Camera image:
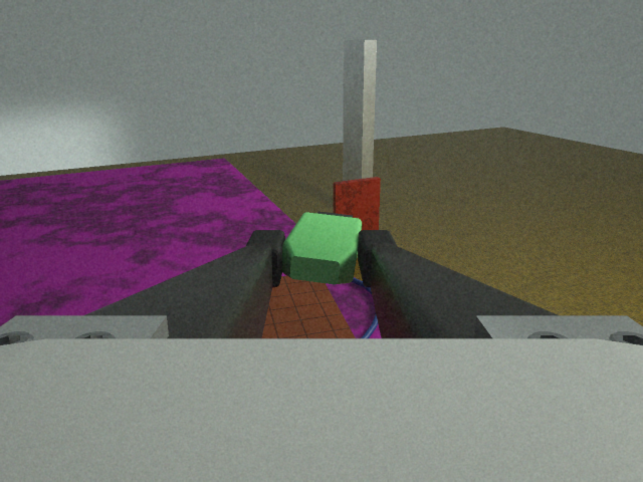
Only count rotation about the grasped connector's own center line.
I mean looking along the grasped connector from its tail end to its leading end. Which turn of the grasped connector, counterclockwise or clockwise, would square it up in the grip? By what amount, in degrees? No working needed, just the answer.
5° counterclockwise
